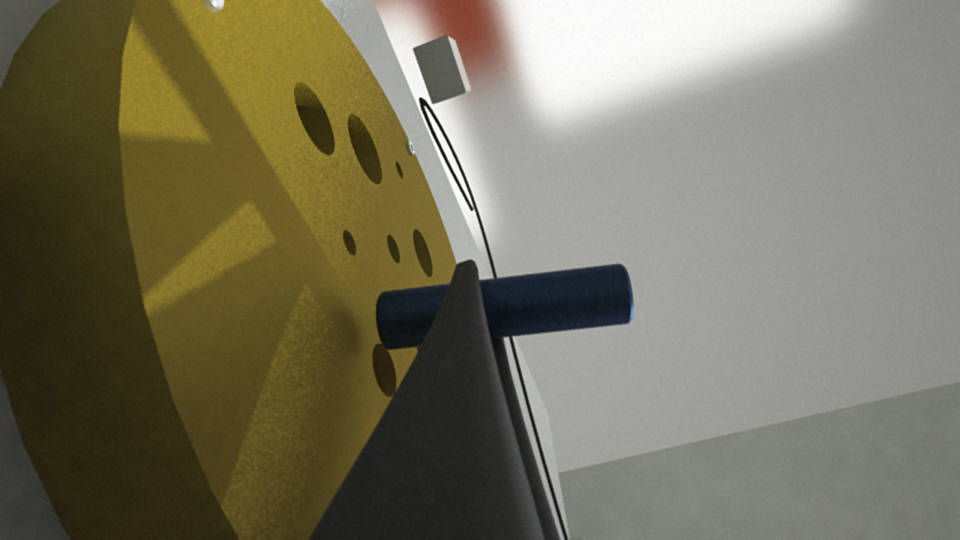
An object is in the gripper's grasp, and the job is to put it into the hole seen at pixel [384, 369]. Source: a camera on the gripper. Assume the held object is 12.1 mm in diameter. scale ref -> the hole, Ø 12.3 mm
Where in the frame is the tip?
(383, 320)

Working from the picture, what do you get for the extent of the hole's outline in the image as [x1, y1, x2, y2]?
[372, 343, 396, 397]

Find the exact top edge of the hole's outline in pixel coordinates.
(377, 343)

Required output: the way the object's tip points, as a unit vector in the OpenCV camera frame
[-0.99, 0.12, 0.08]

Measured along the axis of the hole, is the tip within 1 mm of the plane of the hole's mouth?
No

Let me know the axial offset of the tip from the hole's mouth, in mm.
7 mm

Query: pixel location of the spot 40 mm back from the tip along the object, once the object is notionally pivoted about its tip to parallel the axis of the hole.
(573, 265)

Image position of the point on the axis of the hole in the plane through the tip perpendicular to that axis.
(411, 362)

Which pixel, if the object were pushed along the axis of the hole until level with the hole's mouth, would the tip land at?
(354, 329)

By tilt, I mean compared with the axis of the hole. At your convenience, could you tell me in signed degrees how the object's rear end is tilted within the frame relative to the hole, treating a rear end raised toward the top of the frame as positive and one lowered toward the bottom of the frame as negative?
-9°

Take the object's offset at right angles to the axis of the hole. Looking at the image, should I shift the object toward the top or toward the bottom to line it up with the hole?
Shift it toward the bottom of the image.

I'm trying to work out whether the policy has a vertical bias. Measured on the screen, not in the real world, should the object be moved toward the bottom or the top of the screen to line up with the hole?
Bottom

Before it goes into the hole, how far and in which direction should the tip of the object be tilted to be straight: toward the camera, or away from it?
6° away from the camera

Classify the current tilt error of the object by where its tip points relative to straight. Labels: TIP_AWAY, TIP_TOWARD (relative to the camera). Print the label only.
TIP_TOWARD

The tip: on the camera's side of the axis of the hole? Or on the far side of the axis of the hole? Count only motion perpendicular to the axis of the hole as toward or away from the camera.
Camera's side
